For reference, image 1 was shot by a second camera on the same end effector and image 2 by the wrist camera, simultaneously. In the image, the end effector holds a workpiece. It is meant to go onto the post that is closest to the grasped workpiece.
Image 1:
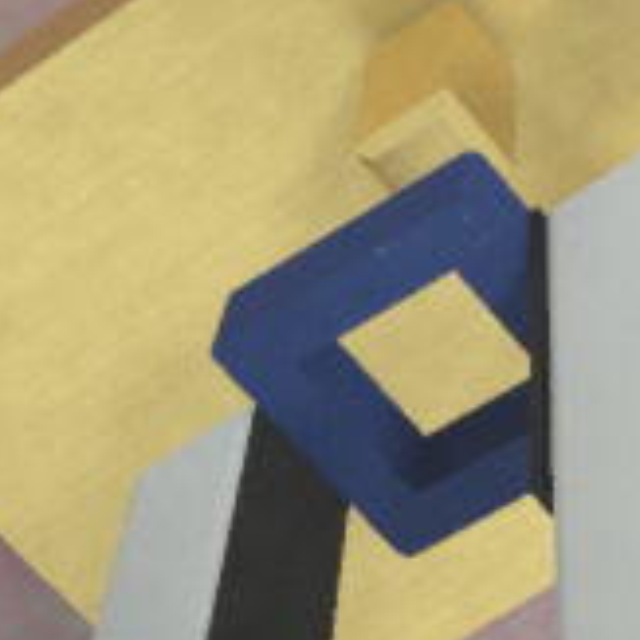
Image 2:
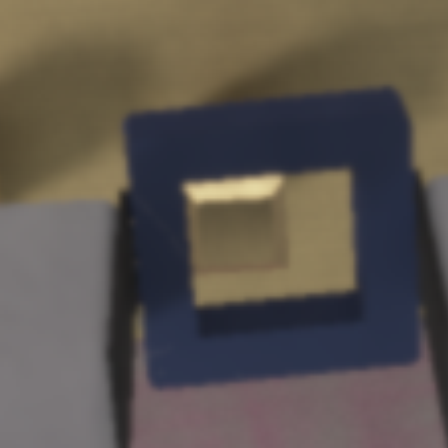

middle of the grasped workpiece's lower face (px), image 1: (443, 330)
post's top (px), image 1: (433, 168)
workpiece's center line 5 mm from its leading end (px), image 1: (435, 378)
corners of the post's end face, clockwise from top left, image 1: (372, 160), (442, 114), (493, 176), (425, 220)
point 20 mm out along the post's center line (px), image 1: (419, 334)
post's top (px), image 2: (236, 232)
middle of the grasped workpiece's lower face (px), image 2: (268, 223)
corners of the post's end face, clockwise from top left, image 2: (196, 200), (271, 195), (275, 263), (201, 268)
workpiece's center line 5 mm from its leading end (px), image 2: (276, 250)
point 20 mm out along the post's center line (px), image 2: (240, 342)
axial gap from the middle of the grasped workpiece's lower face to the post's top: 10.8 mm
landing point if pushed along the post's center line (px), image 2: (265, 168)
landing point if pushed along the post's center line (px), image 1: (449, 241)
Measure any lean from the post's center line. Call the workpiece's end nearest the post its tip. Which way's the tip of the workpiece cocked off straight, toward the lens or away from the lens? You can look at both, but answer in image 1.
Toward
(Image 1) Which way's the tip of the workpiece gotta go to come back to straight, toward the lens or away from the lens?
Away
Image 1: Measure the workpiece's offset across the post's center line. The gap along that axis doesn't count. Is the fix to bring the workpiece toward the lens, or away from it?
Toward the lens, 6.2 mm.
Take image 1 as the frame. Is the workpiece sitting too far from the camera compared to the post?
Yes
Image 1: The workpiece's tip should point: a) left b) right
a
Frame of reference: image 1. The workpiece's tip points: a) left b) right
b
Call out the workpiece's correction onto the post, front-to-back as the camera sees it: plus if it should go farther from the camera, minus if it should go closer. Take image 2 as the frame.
+5.8 mm
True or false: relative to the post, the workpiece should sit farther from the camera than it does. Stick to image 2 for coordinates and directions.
True
